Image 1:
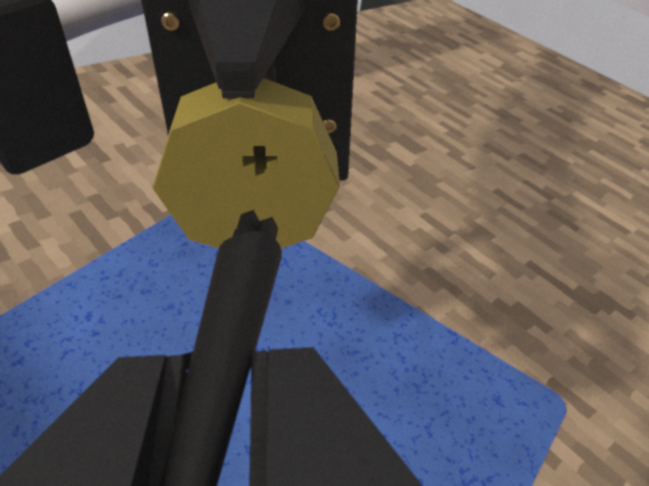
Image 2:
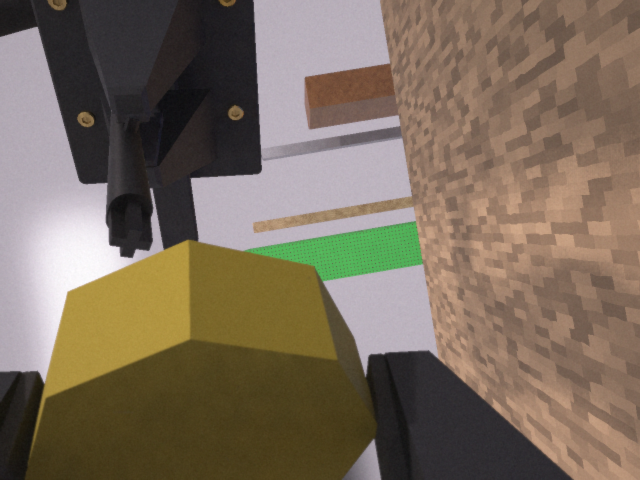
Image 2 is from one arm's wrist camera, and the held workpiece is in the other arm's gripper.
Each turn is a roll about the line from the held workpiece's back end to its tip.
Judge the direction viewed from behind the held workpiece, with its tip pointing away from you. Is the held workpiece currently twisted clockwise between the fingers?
no
